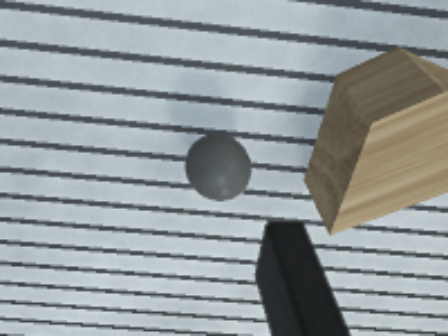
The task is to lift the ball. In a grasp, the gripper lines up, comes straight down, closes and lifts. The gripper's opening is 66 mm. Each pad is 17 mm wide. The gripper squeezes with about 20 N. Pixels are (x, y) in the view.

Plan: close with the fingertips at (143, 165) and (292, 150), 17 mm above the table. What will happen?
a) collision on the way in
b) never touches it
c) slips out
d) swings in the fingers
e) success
e
